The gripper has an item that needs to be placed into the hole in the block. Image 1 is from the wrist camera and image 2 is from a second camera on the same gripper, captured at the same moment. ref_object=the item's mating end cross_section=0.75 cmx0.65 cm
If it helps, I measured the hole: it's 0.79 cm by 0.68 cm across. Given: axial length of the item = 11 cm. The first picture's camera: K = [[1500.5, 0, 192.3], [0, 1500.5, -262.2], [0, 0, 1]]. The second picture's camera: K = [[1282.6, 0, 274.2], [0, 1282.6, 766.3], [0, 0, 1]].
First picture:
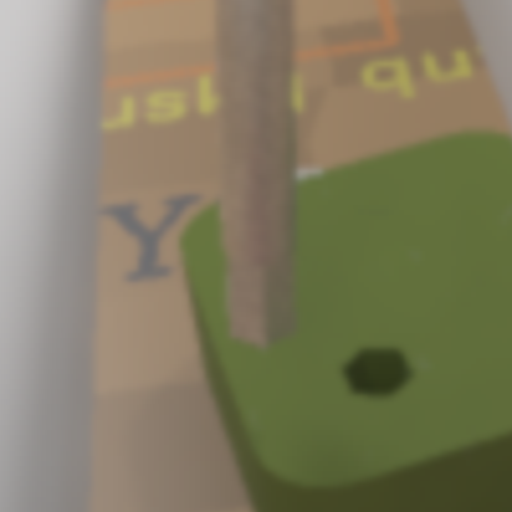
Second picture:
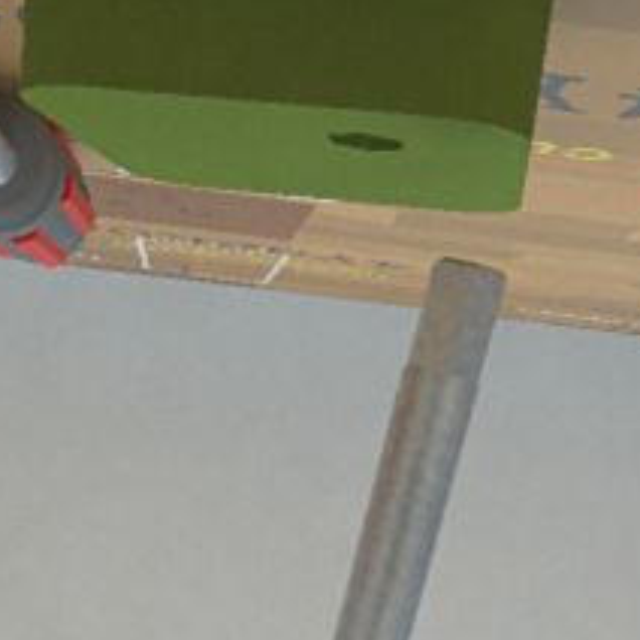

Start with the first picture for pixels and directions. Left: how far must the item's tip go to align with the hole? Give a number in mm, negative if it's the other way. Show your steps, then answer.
Tip at (262, 325), hole at (377, 371)
Gap along the axis ≈ 9.6 mm
Pushed straight in, it lands at (275, 400)
Its miss has a component of 105.0 px left
Scale that way ≈ 9.6 px/mm
Offset = 105.0 / 9.6 = 10.9 mm
Answer: -10.9
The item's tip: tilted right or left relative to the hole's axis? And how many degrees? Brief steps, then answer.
Tip at (262, 325)
30 mm back along its center line: (255, 63)
If it were straight, that would be at (216, 70)
The difference has a component of 39.8 px right
At about 10.48 px/mm, that's 39.8 / 10.48 = 3.8 mm
Its back end leans asin(3.8 / 30) = 7° that way, so its tip points left
Answer: Left, 7°
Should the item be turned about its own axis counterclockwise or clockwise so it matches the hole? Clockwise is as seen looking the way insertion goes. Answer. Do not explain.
Counterclockwise
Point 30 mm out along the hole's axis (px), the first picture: (340, 127)
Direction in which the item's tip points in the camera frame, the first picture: [0.03, 0.95, 0.30]
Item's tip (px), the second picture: (471, 265)
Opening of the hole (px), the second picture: (366, 142)
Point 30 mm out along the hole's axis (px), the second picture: (327, 474)
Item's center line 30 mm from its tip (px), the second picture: (387, 577)
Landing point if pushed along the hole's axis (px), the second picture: (486, 153)
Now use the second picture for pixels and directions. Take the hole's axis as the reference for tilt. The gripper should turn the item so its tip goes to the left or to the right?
So the tip goes to the left.
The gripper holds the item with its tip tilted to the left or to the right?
The tip is tilted to the right.
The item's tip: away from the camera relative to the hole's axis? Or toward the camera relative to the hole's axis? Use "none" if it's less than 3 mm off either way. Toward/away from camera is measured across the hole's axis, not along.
none
